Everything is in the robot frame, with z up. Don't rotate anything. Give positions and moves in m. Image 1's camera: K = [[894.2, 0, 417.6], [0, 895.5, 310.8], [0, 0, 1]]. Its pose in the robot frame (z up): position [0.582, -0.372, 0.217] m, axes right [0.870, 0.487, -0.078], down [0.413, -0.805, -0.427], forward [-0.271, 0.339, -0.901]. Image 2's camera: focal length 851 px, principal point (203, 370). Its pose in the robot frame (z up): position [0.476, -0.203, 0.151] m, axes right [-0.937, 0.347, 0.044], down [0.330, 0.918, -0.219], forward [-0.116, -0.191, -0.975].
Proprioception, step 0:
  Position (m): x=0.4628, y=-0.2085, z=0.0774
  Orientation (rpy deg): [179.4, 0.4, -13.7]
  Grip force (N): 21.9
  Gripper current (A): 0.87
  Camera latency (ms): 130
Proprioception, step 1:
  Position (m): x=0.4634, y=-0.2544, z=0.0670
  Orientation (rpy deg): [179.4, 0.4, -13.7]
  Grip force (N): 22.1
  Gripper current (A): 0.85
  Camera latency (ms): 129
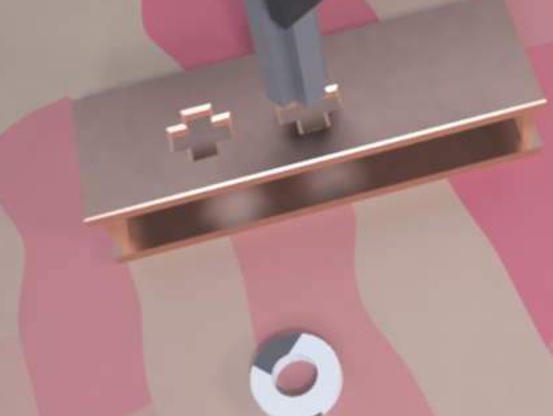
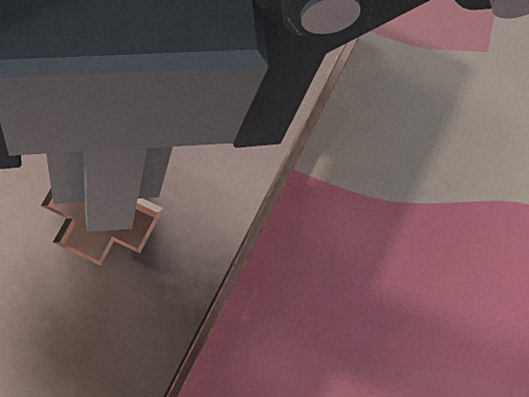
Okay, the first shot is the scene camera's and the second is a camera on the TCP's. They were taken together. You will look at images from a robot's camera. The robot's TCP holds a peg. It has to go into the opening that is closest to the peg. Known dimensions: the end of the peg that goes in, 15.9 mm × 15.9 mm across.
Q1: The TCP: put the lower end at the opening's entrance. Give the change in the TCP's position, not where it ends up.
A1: x=0.0012, y=0.0010, z=-0.0072
